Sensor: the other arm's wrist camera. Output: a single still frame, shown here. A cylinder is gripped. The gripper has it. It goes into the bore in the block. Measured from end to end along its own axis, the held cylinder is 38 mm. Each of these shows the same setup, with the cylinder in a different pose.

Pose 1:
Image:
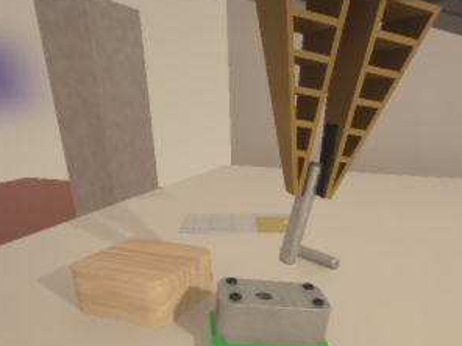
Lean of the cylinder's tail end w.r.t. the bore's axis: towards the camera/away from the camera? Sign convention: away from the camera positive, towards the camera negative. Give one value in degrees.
2
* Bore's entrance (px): x=264, y=295
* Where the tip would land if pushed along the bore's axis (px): x=281, y=287

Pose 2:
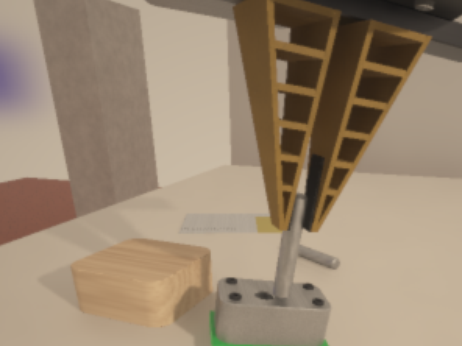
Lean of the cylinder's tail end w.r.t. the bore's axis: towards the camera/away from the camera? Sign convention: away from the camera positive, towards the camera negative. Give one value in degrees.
0
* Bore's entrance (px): x=264, y=295
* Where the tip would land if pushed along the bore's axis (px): x=280, y=298

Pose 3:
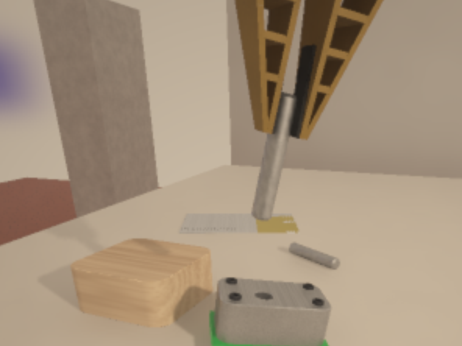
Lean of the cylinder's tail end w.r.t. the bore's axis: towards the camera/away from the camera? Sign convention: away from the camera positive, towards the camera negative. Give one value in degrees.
0
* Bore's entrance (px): x=264, y=295
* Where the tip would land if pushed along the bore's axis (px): x=249, y=299

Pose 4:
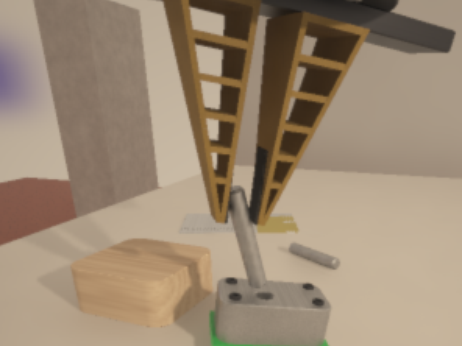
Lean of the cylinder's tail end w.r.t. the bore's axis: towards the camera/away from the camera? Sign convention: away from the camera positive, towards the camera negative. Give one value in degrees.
-10
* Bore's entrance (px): x=264, y=295
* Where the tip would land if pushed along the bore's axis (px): x=257, y=290

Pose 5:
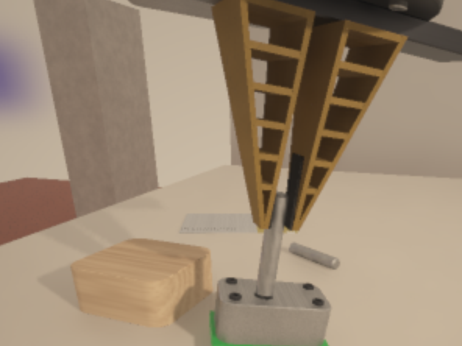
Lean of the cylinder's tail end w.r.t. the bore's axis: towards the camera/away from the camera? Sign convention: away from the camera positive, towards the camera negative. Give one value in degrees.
0
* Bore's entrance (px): x=264, y=295
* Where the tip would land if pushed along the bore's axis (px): x=264, y=295
